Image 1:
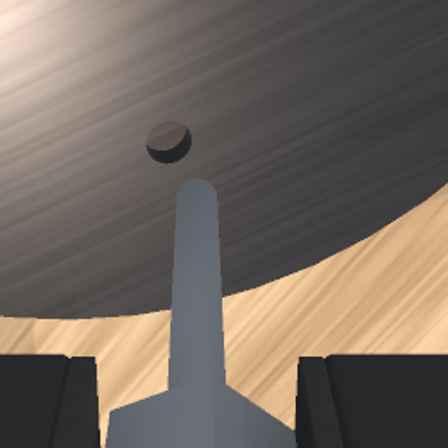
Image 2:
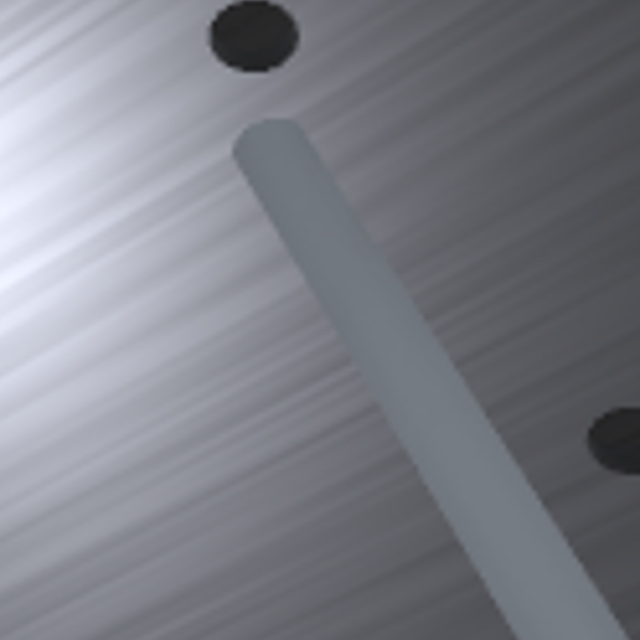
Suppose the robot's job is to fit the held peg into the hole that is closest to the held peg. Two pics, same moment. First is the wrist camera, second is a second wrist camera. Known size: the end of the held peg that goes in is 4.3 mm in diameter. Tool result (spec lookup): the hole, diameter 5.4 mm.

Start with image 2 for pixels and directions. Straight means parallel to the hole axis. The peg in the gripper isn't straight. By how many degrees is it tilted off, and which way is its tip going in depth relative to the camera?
11°, tip toward the camera
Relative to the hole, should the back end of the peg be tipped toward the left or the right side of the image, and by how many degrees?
Toward the left side, 15 degrees
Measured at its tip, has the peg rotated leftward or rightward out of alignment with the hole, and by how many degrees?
Leftward, 15°
